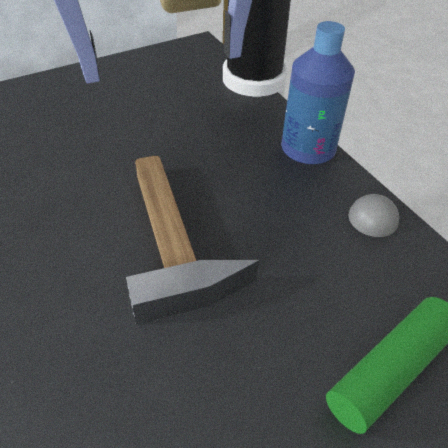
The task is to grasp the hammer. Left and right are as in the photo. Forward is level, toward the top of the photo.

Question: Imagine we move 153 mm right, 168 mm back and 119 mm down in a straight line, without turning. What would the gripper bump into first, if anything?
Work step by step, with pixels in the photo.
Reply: Path of the gripper's tip: (165, 66) to (367, 339)
Height above the table: 178 mm to 59 mm
Nothing is in the way.
Answer: Nothing
